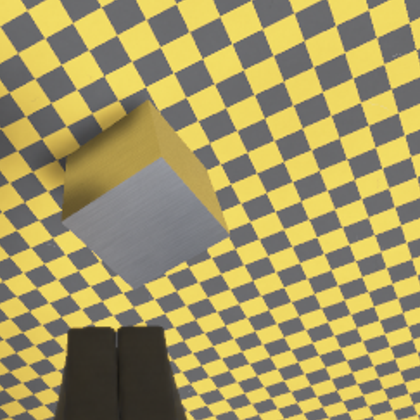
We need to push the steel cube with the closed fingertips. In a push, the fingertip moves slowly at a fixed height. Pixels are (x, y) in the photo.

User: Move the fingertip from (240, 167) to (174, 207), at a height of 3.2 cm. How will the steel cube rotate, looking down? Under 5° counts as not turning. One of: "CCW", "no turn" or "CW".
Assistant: CW
